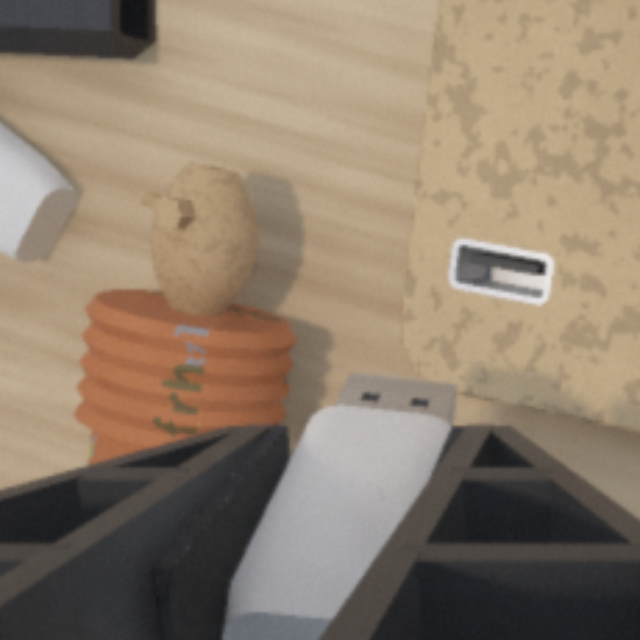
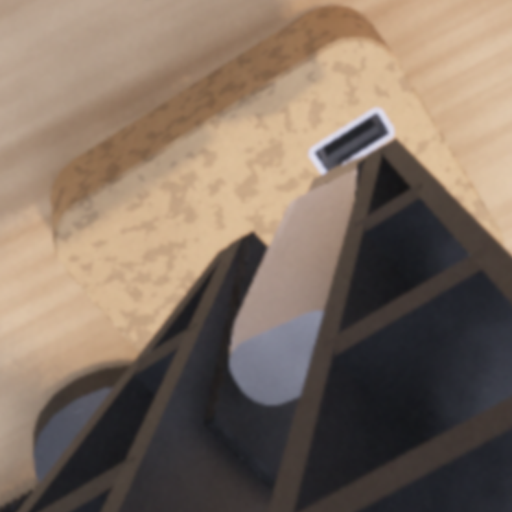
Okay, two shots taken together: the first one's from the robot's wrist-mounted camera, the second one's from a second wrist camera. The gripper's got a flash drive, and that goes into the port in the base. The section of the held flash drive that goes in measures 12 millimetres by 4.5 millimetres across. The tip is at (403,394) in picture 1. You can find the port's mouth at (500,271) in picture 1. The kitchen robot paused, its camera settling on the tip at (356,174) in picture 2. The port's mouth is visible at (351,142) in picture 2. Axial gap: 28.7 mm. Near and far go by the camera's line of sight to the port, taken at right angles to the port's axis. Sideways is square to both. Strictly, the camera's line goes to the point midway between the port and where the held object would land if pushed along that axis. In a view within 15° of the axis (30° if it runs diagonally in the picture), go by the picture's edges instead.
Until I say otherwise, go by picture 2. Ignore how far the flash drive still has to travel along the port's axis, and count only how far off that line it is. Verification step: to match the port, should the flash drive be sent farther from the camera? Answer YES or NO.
YES

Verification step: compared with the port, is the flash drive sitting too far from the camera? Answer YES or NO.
NO

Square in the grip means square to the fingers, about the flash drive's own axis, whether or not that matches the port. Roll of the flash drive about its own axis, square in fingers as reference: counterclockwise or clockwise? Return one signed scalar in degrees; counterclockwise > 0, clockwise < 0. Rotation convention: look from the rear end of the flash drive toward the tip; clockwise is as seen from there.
-7

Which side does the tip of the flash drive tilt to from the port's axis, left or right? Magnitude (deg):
17° right

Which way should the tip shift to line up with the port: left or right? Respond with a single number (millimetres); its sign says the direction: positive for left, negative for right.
-2

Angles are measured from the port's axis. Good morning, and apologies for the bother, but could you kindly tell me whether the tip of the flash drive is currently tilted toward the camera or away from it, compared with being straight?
Away

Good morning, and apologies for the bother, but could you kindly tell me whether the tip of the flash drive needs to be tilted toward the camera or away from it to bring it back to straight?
Toward

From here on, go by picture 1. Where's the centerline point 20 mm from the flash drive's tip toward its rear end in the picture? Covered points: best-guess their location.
(370,485)

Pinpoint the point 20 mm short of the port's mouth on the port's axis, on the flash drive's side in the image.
(442,276)

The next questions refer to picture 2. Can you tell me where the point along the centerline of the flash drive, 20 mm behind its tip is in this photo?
(335,239)

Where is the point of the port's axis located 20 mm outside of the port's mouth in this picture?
(385,204)

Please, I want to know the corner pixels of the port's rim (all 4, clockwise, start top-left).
(312,151), (377,111), (391,133), (327,173)

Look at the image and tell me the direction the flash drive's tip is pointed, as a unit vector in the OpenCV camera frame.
[0.12, -0.31, 0.94]

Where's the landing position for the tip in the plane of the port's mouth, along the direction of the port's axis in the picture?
(310,86)

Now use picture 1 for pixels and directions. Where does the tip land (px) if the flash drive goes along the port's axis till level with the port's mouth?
(491,368)

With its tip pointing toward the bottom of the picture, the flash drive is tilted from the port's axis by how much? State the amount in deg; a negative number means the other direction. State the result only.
-21

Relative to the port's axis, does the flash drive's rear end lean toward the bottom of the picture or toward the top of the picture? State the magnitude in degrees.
21° down

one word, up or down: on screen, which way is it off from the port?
down
